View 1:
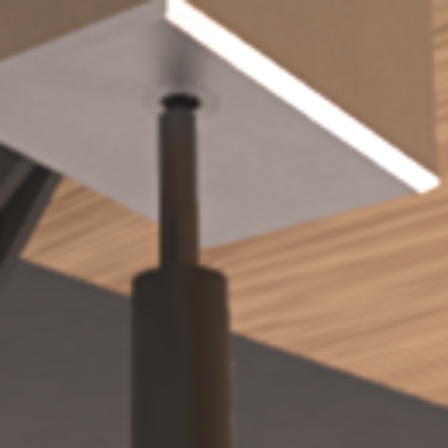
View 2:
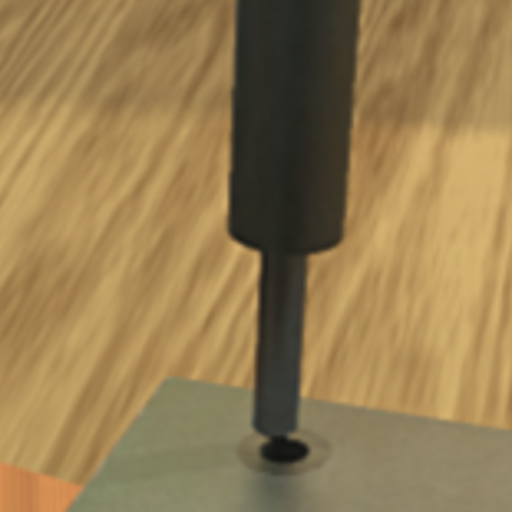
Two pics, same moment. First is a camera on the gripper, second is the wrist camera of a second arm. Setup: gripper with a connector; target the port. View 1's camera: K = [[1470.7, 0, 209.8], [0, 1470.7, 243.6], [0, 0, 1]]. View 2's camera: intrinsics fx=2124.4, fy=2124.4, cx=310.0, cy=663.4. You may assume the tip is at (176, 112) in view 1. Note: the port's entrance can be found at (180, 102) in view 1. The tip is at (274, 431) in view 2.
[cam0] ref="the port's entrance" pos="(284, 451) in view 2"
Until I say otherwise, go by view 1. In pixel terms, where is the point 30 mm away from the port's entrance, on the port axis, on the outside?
(169, 388)

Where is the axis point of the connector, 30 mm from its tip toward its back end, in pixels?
(182, 403)

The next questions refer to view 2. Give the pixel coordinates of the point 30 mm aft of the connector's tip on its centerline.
(294, 83)

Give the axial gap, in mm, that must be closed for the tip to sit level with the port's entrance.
1.6 mm

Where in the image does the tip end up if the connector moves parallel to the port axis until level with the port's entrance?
(274, 447)

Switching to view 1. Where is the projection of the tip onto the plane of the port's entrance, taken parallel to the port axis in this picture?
(177, 98)

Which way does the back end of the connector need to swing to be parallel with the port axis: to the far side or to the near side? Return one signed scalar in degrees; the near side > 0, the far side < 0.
1

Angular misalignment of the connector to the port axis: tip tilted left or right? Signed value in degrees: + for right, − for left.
-3

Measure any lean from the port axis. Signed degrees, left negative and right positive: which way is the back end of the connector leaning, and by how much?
+3°
